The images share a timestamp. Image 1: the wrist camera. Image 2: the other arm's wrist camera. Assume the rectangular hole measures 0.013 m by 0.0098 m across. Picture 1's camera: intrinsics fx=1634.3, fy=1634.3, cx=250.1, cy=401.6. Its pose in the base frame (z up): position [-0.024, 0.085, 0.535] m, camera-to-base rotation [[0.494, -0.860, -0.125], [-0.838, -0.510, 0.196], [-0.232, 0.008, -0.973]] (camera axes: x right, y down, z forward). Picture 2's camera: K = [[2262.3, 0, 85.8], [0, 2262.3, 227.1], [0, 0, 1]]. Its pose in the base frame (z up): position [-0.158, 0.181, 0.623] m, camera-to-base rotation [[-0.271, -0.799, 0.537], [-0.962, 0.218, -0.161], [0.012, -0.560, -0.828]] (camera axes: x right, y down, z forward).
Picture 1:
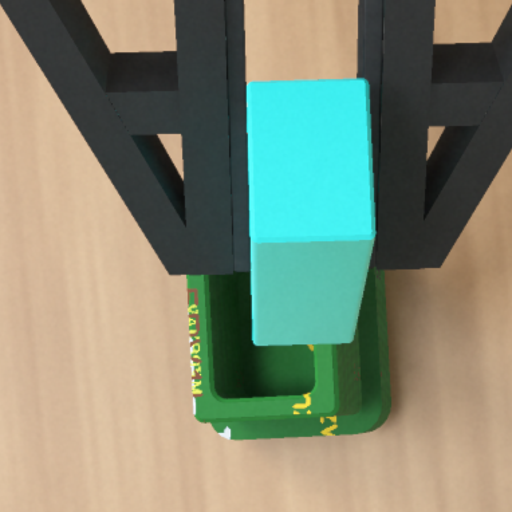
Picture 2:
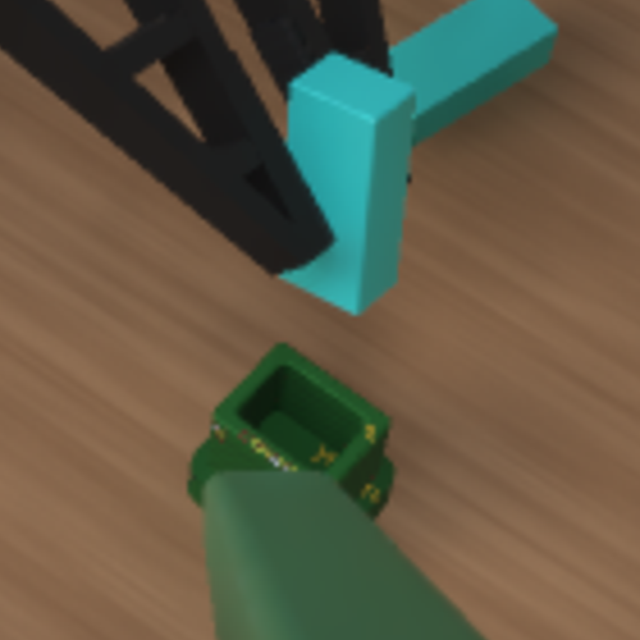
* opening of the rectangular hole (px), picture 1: [260, 328]
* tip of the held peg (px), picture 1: [300, 278]
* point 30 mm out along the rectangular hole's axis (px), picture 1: [171, 314]
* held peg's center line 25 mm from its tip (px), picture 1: [309, 169]
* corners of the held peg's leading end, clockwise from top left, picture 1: [249, 214], [347, 211], [353, 343], [253, 346]
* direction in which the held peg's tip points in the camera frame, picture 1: [0.01, 0.22, 0.98]
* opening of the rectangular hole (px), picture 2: [302, 416]
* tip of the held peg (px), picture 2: [337, 280]
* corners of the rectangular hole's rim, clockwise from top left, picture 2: [284, 359], [369, 420], [320, 475], [234, 412]
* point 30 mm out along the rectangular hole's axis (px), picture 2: [327, 280]
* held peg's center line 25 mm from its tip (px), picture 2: [352, 100]
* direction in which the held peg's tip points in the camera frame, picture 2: [0.00, 0.79, 0.61]
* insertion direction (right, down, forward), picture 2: [-0.01, 0.56, 0.83]
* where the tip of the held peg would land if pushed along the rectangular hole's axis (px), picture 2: [321, 360]
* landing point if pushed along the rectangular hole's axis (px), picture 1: [340, 291]
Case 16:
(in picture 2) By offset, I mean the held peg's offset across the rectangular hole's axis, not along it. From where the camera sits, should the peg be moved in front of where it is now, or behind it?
in front
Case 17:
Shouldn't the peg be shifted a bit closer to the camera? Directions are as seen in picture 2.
Yes
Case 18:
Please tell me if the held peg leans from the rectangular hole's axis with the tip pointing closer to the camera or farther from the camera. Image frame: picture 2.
closer
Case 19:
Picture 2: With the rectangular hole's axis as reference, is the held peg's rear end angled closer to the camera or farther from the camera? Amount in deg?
farther, 18 deg
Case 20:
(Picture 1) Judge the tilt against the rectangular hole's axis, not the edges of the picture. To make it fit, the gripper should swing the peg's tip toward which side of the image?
Right
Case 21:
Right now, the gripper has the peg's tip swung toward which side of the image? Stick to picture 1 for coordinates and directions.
Left
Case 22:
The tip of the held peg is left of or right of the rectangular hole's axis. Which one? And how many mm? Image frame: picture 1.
right, 7.6 mm
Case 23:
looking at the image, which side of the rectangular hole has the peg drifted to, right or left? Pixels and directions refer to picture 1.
right
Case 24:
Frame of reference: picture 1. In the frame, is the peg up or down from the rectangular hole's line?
It's up from the line in the frame.
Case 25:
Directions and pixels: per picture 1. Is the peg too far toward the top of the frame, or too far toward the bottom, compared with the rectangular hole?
Too far toward the top
